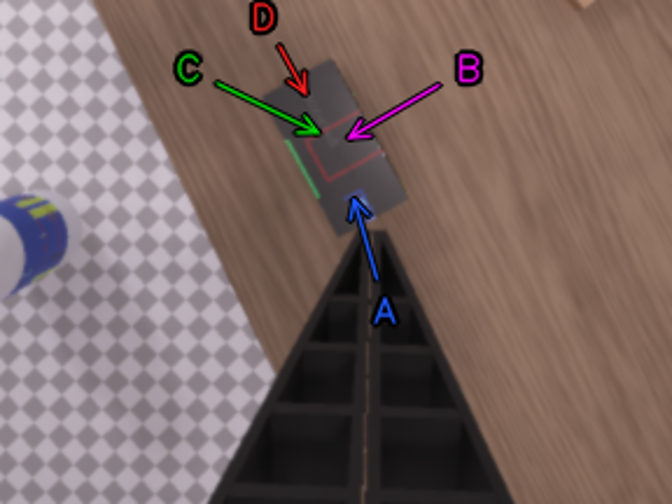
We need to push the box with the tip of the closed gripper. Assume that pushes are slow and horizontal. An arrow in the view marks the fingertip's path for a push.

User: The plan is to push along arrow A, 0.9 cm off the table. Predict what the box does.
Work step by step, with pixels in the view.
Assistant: The push goes from (377, 279) to (354, 199).
In the view, it goes mostly up.
The center of mass is at (336, 144).
The push's line passes through the center of mass.
Pushing up, through the center of mass, slides it with almost no turn.
Answer: It slides along with almost no turn.
